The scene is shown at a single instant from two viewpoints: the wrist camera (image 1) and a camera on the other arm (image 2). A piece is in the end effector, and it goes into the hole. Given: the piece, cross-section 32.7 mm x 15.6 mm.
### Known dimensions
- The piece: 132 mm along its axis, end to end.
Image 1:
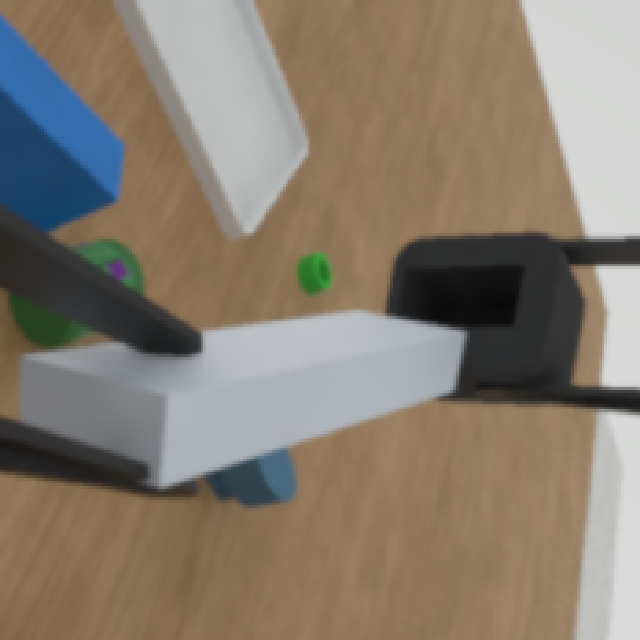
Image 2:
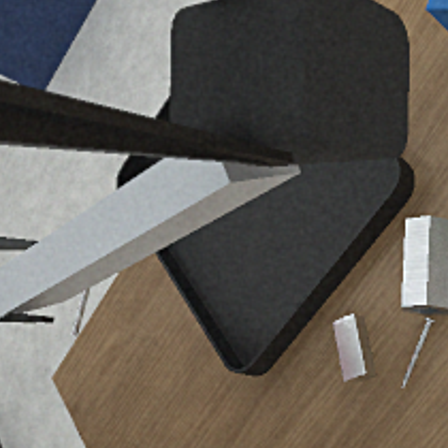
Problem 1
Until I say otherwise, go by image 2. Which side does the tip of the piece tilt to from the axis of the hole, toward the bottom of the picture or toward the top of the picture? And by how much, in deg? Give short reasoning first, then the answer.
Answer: Tip at [257, 151]
50 mm back along its center line: [149, 216]
If it were straight, that would be at [137, 162]
The difference has a component of 54.8 px toward the bottom of the picture
At about 3.12 px/mm, that's 54.8 / 3.12 = 17.6 mm
Its rear end leans asin(17.6 / 50) = 21° that way, so its tip points toward the top of the picture
Answer: 21° up
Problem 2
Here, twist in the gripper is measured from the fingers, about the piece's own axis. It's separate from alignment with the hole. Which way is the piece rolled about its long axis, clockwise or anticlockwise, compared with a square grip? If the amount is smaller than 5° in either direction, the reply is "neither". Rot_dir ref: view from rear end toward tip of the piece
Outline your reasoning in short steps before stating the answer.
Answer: Across its tip, its midline runs from [247, 126] to [267, 177]
Square in the fingers, that would run from [253, 127] to [261, 176]
So it's rolled about 19° clockwise
Answer: Clockwise
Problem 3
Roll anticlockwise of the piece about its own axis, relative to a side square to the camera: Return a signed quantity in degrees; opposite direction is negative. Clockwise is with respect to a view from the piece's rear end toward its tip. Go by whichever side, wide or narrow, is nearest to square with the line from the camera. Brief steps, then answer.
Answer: Across its tip, its midline runs from [247, 126] to [267, 177]
Square to the camera, that would run from [243, 127] to [271, 175]
So it's rolled about 15° anticlockwise
Answer: 15
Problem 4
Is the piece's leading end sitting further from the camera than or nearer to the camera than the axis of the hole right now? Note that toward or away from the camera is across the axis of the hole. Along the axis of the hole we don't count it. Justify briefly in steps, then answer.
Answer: Image 2: tip at [257, 151], hole at [239, 88]
Image 1: tip at [404, 350], hole at [458, 297]
Let g be the gap along the axis, d the offset away from image 2's camera, and s the offset downward in image 2
s ≈ 17.5 mm
In image 2 it looks -2.1 mm out along the axis: 0.77 g - 0.64 d + 0.04 s = -2.1
In image 1 it looks -0.8 mm out along the axis: 0.43 g + 0.78 d - 0.47 s = -0.8
Solving: g = 2.9 mm, d = 7.9 mm
Answer: Further
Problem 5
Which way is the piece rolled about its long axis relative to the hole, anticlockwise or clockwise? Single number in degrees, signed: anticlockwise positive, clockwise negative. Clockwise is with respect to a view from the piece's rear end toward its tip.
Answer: -10
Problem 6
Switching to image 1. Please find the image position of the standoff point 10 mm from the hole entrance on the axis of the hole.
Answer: [447, 284]
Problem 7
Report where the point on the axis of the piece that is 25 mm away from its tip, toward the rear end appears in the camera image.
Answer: [364, 359]
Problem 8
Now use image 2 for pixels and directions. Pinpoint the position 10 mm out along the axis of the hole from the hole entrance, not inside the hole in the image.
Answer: [212, 92]
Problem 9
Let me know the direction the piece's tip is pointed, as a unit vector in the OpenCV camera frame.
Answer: [0.73, -0.33, -0.60]
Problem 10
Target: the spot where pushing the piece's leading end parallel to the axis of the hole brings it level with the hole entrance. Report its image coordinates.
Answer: [266, 151]
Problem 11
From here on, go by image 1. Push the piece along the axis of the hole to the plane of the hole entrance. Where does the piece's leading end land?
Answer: [408, 353]
